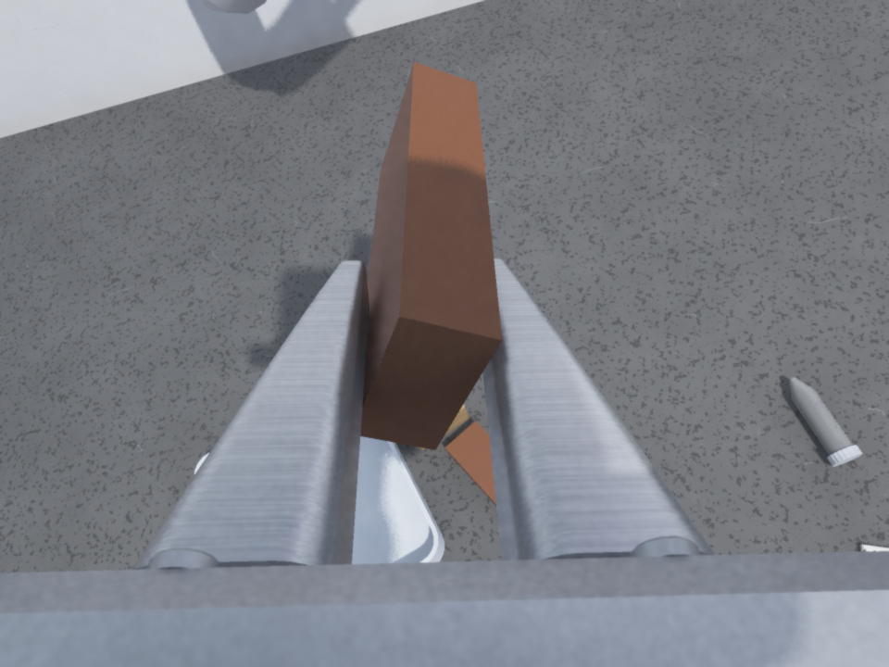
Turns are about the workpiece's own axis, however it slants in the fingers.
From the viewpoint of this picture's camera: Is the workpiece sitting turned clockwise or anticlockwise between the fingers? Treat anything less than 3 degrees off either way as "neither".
clockwise
